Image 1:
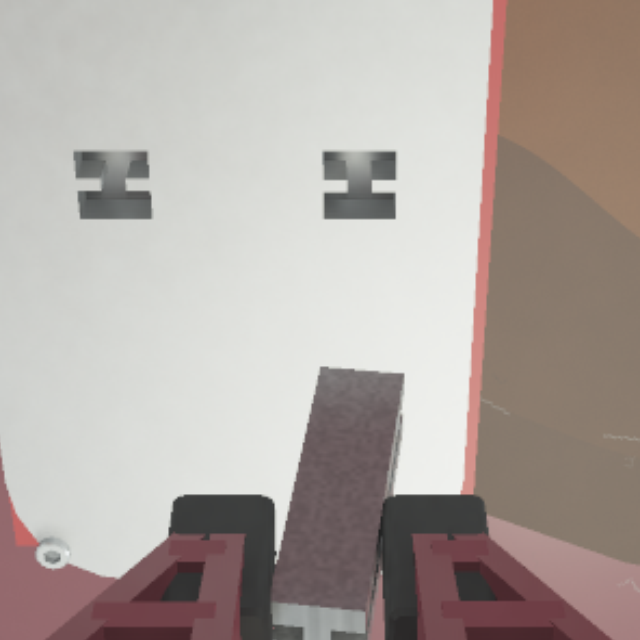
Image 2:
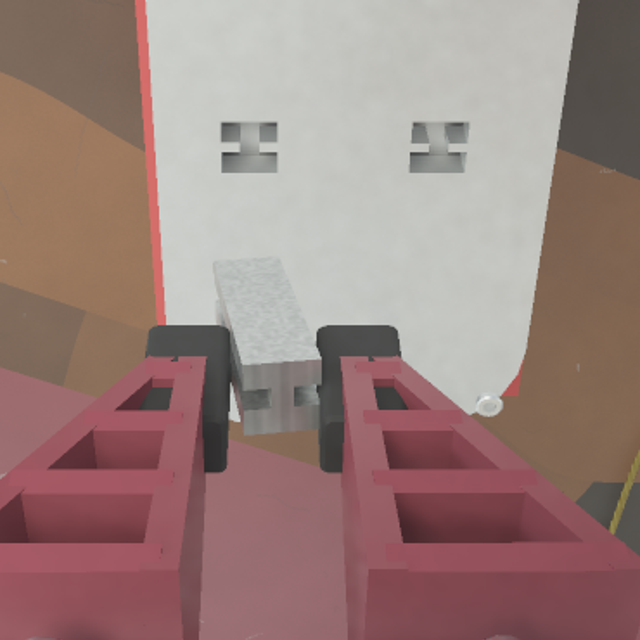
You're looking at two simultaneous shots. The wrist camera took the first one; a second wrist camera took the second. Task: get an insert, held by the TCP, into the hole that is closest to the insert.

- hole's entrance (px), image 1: [359, 185]
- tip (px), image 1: [362, 401]
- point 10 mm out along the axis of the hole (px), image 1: [360, 220]
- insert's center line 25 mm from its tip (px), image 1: [325, 593]
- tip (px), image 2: [247, 289]
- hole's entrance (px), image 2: [249, 147]
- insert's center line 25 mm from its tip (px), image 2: [275, 376]
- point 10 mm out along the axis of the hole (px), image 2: [248, 177]
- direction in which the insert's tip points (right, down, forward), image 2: [-0.15, -0.40, 0.90]
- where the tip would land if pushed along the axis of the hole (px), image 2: [252, 130]
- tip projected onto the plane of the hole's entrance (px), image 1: [355, 208]
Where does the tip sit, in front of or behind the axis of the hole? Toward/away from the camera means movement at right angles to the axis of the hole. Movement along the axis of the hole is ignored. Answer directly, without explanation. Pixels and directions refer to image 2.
in front
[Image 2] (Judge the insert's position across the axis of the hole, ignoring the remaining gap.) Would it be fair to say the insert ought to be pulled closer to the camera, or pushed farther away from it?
pushed
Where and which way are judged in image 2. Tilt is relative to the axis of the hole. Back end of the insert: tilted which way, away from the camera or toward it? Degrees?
Toward the camera, 11°
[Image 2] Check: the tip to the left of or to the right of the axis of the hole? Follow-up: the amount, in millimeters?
right, 0.4 mm
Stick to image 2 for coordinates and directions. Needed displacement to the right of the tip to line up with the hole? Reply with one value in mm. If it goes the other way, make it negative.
-0.4
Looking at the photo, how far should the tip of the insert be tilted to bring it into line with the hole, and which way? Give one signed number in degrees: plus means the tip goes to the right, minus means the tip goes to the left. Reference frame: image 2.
8°
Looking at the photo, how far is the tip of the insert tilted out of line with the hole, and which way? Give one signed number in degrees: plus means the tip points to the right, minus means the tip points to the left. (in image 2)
-8°
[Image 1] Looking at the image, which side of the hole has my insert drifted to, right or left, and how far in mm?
Left, 0.6 mm
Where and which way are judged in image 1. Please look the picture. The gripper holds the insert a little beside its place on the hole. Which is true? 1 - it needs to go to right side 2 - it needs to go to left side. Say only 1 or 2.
1
